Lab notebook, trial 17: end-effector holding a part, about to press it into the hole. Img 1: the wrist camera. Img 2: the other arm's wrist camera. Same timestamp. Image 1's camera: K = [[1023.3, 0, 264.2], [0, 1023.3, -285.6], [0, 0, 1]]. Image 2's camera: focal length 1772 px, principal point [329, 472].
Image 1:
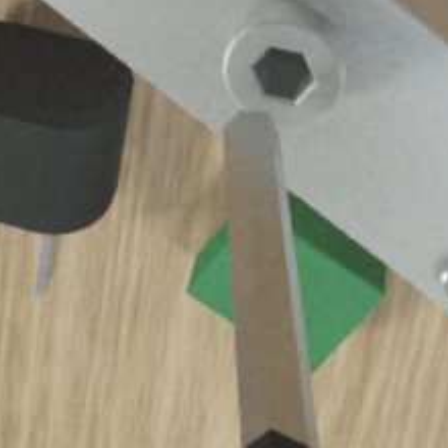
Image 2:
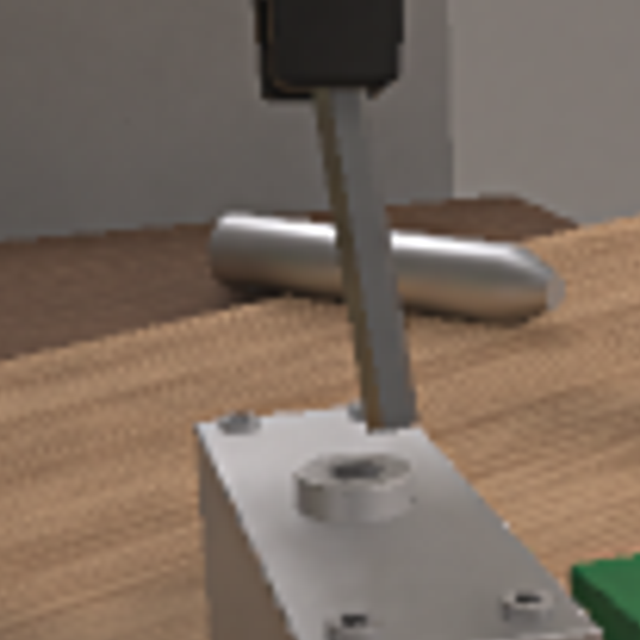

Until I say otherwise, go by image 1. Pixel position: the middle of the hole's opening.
[282, 76]

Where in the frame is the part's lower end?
[250, 128]

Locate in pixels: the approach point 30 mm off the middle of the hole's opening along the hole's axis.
[233, 294]

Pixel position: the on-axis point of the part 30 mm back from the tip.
[276, 400]

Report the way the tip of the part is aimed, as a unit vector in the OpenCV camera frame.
[-0.08, -0.35, 0.93]

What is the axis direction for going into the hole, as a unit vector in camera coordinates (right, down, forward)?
[0.15, -0.26, 0.95]

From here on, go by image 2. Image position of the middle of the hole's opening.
[353, 469]

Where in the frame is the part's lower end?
[393, 429]

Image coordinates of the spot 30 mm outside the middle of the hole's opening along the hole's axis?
[341, 206]

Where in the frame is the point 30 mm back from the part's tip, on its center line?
[351, 164]

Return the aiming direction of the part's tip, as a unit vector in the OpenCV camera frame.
[0.16, 0.98, 0.09]

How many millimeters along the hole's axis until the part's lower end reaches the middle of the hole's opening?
4 mm

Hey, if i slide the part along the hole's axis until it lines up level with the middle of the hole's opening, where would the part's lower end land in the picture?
[395, 464]

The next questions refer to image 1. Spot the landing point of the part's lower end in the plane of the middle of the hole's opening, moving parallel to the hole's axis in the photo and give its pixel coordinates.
[256, 104]

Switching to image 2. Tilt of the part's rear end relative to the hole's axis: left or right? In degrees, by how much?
Left, 6.7 degrees

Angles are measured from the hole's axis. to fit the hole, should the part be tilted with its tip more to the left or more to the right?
left

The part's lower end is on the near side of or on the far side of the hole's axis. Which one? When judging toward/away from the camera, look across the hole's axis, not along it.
Far side

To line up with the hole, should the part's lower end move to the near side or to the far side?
Near side

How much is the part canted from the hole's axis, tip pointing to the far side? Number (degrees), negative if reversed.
-12.9

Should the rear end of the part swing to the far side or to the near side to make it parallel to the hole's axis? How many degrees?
Near side, 12.9 degrees
